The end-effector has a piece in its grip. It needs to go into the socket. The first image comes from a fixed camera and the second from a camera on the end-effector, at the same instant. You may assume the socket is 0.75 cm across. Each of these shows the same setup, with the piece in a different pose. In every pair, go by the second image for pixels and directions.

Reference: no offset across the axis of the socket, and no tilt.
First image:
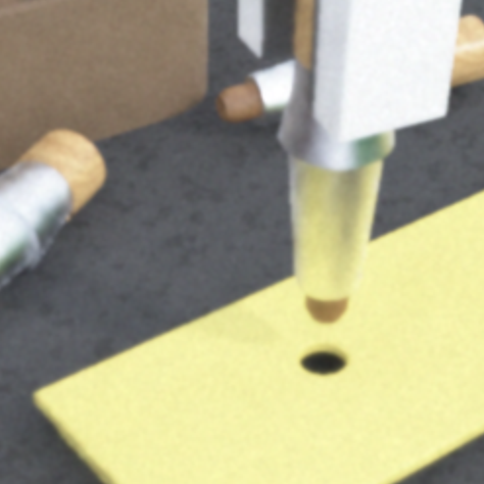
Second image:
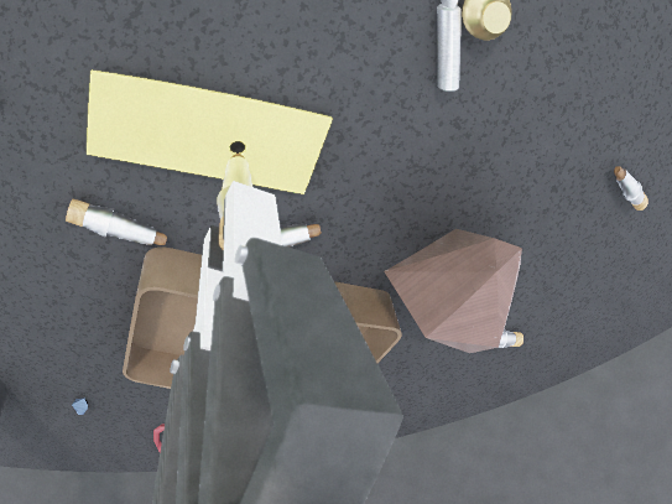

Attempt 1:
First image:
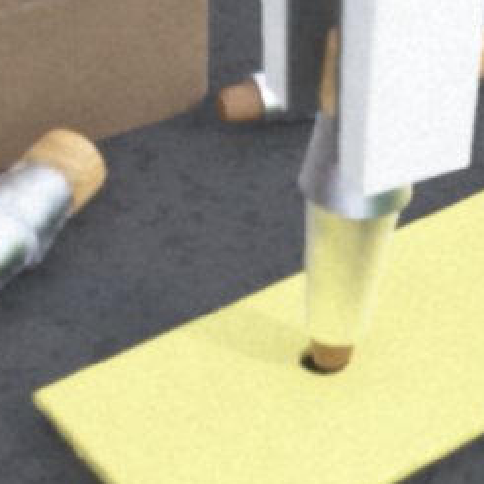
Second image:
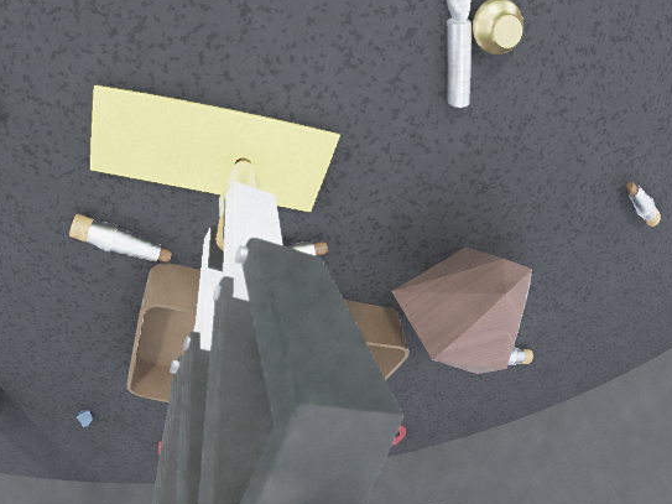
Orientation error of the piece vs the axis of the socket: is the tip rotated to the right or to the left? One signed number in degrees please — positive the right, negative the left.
+3

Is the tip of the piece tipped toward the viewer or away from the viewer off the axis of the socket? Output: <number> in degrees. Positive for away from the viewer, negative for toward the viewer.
+2

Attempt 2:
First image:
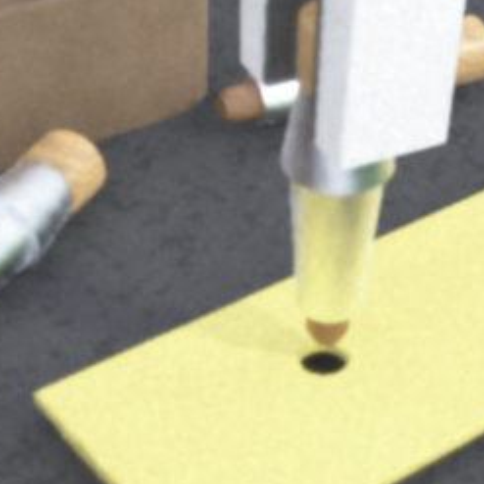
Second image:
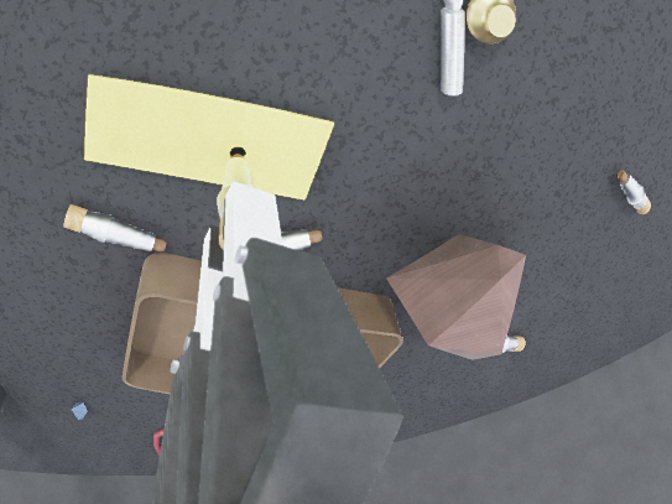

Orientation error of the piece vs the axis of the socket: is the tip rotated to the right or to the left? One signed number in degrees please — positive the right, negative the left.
0

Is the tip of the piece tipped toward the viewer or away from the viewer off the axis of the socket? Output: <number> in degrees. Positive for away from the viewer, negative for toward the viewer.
0

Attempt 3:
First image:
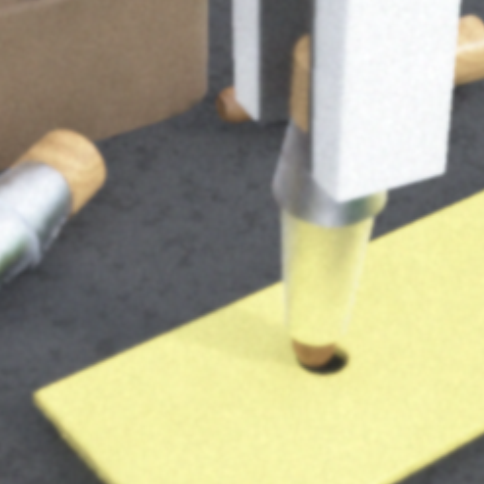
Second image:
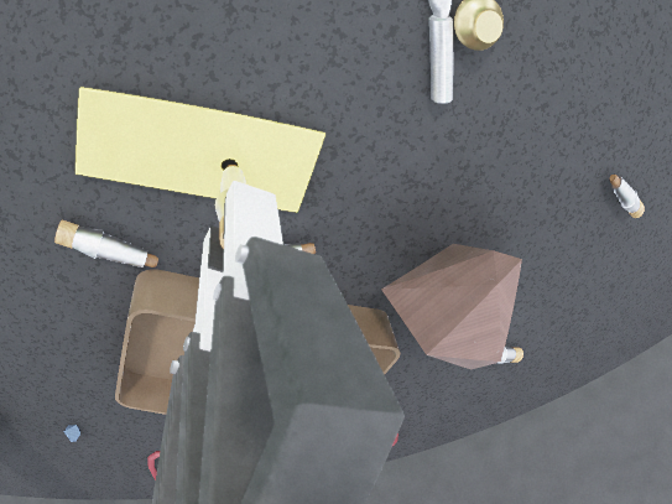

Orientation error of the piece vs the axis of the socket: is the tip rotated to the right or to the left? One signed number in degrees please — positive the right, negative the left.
-1

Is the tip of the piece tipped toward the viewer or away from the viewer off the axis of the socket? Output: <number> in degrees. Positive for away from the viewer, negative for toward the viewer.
+3

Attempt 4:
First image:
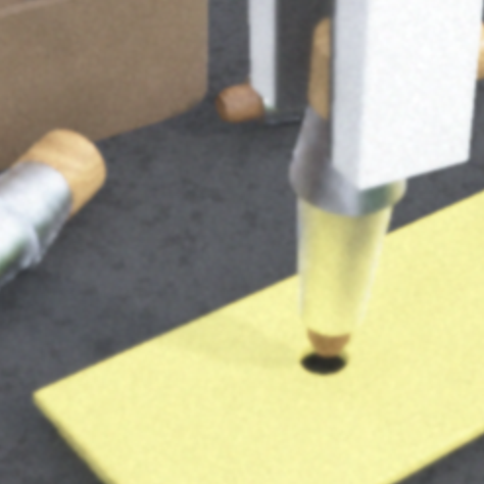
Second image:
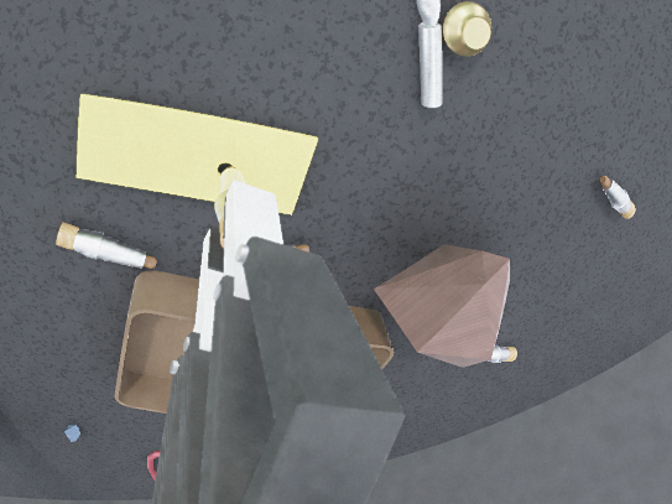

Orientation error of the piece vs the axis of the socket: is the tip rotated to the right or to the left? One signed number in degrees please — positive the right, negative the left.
-2

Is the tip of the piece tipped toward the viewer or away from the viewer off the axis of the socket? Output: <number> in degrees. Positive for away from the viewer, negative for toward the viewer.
+4
